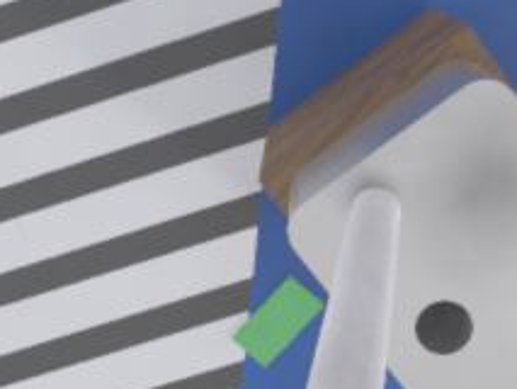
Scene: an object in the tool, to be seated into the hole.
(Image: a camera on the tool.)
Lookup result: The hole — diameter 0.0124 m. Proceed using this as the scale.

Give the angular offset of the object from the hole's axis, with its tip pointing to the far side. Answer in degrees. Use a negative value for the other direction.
-1

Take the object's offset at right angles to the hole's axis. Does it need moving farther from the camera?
Yes.

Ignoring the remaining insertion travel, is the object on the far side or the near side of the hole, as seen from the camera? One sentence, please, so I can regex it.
It is on the near side.

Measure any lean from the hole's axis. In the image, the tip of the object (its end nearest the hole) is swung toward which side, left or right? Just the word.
right

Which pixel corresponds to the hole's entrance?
(444, 327)

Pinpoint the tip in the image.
(376, 211)

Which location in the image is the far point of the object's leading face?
(383, 232)

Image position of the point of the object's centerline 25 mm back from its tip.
(367, 263)

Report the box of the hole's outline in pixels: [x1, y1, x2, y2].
[415, 300, 473, 354]

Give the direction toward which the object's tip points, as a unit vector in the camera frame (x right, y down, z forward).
[0.14, -0.27, 0.95]

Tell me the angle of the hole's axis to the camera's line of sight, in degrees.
27

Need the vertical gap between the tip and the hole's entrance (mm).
3

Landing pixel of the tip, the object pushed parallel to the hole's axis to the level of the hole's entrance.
(375, 207)
